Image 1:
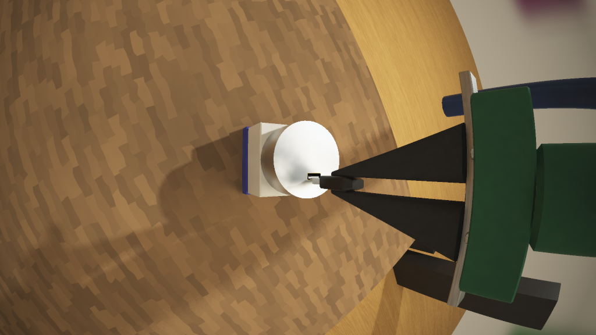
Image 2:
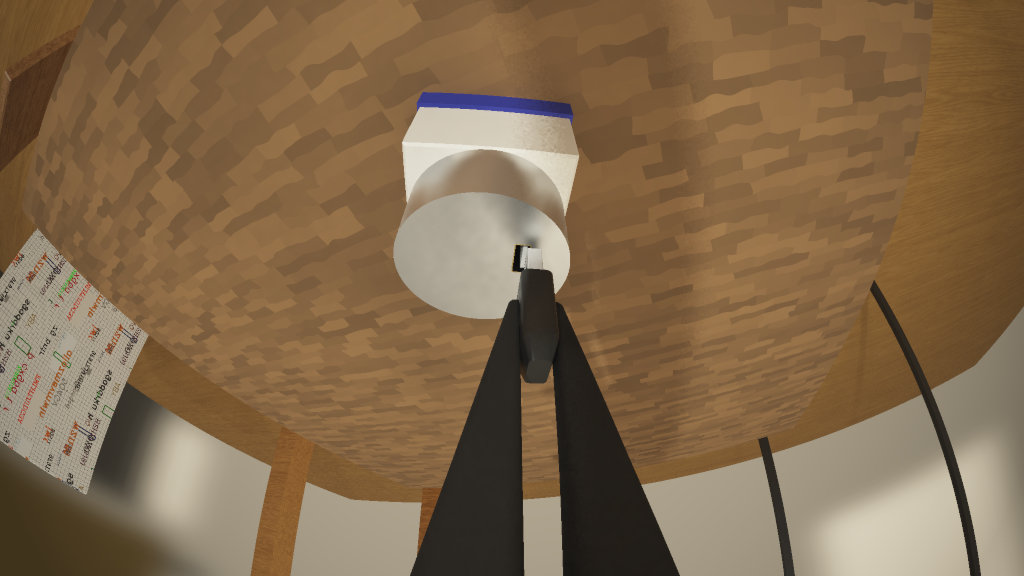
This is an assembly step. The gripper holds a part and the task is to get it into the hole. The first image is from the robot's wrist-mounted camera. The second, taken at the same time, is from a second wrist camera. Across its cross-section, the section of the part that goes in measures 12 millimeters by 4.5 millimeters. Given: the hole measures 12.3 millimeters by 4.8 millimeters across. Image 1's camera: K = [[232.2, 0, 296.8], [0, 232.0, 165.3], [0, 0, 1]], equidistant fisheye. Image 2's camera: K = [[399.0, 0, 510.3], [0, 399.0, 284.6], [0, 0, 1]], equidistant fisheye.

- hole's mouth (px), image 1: (314, 176)
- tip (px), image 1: (318, 180)
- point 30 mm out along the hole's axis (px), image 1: (339, 177)
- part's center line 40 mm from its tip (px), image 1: (356, 184)
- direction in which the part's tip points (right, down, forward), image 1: [-0.55, -0.01, 0.84]
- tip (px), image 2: (532, 262)
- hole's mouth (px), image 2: (521, 259)
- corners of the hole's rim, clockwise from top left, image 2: (515, 244), (530, 245), (526, 272), (512, 271)
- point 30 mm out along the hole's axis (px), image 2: (521, 334)
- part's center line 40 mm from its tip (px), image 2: (537, 368)
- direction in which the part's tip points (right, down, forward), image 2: [0.00, -0.71, 0.70]
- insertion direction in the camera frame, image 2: [0.01, -0.75, 0.67]
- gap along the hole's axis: 3.0 mm
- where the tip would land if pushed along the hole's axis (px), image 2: (531, 255)
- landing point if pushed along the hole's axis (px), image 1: (316, 180)

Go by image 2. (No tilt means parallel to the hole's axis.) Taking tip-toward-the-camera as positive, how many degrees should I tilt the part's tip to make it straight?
3 degrees

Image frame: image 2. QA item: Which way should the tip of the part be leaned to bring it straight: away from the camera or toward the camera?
The tip should be leaned 3° toward the camera.

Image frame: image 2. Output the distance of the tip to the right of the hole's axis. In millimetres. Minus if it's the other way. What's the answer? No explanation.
3.6

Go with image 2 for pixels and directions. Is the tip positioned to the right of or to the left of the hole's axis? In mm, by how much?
right, 3.6 mm

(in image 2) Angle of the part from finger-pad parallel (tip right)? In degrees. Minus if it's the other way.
0

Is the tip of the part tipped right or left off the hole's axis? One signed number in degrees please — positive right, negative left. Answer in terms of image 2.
-1
